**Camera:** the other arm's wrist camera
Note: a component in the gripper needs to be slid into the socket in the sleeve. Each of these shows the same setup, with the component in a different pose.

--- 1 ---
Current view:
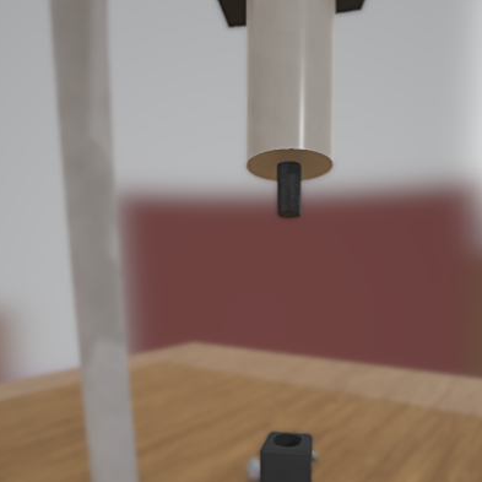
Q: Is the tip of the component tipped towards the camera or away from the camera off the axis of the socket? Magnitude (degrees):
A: 0°
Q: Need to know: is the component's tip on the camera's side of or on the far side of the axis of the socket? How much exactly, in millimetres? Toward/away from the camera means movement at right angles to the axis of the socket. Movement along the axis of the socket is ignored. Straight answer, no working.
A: 0.0 mm
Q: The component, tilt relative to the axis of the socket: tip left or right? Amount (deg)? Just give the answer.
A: 0°
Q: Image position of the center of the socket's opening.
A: x=287, y=440
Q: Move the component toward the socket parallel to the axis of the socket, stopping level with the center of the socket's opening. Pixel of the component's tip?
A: x=287, y=440
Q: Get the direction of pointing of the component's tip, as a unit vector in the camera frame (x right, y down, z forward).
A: [0.00, 1.00, 0.04]

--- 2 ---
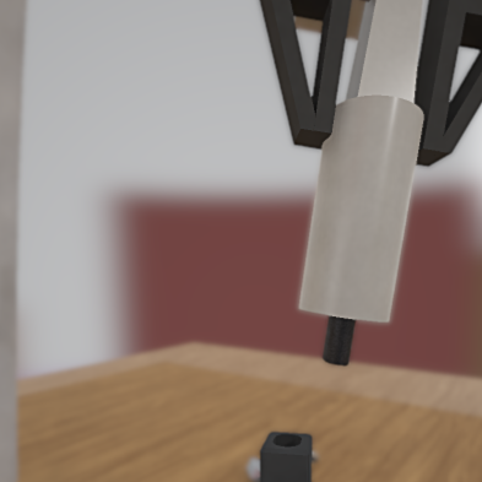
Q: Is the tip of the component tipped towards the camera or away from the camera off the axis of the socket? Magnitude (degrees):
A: 2° away
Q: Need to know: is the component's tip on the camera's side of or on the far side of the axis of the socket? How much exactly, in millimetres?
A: 1.0 mm to the camera's side
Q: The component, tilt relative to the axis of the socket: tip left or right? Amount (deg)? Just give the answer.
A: 8° left
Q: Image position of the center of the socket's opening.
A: x=287, y=440
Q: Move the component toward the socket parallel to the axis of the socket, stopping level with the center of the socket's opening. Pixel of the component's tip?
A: x=333, y=445
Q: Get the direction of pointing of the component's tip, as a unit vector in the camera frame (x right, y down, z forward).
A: [-0.14, 0.99, 0.09]
